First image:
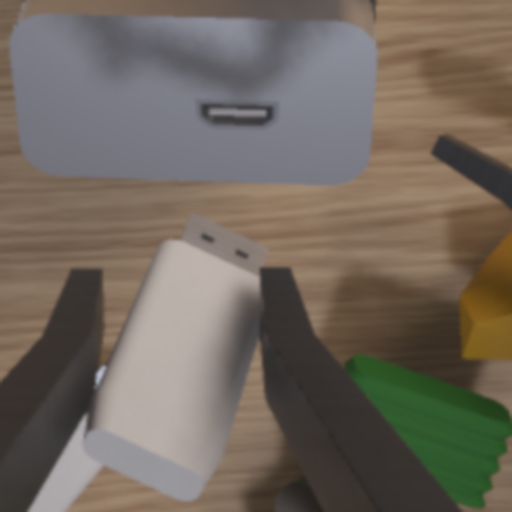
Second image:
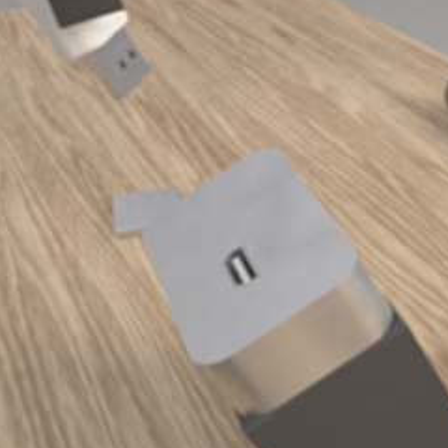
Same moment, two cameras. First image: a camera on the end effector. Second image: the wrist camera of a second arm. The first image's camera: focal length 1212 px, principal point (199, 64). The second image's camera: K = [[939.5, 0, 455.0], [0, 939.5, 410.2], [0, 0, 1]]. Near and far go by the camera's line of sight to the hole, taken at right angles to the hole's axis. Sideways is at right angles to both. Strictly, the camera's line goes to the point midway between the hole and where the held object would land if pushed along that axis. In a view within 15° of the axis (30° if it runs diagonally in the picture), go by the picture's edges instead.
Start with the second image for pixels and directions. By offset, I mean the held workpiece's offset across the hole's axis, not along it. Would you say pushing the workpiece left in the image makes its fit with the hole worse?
No
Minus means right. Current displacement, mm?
-3.9 mm
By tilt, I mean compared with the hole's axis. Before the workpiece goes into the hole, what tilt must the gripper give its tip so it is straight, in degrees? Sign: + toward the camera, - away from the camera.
-11°
